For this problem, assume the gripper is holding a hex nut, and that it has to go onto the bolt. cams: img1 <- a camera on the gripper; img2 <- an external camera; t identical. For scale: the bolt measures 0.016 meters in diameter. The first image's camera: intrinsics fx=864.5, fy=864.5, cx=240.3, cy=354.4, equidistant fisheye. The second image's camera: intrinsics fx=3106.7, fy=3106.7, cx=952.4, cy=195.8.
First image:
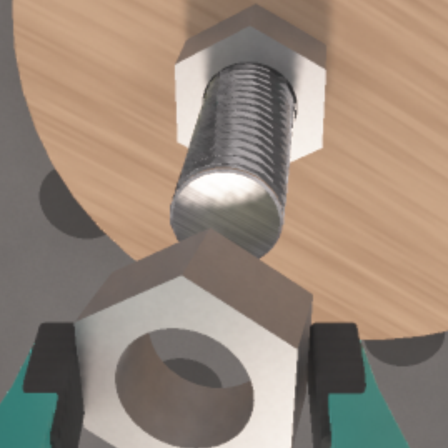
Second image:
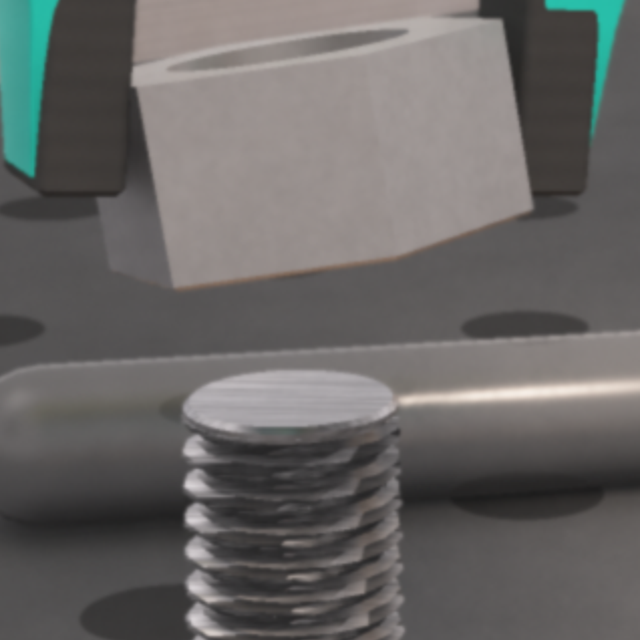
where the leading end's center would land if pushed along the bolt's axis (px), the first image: (221, 273)
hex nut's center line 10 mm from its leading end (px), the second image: (297, 101)
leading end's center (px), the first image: (210, 333)
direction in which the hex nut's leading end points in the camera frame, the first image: [0.20, -0.51, 0.84]
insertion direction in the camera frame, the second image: [-0.03, 0.97, 0.22]
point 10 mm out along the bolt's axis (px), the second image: (289, 264)

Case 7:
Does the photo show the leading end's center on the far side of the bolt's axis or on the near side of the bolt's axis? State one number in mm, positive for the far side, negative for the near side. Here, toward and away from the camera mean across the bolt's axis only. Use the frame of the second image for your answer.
-8.4
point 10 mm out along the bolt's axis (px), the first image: (217, 261)
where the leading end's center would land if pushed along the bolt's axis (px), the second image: (325, 431)
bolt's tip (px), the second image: (291, 397)

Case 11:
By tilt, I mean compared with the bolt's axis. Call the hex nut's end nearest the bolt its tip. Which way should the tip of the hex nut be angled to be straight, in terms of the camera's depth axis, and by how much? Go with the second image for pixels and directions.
Away from the camera, 6°

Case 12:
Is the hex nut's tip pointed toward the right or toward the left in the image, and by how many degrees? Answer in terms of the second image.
Toward the right, 9°

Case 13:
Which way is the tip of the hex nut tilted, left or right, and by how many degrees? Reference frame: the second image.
Right, 9 degrees
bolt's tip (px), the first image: (225, 220)
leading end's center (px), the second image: (322, 243)

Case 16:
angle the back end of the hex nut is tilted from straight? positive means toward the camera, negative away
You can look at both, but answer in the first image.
+7°

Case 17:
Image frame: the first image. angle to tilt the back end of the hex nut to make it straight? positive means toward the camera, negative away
-7°
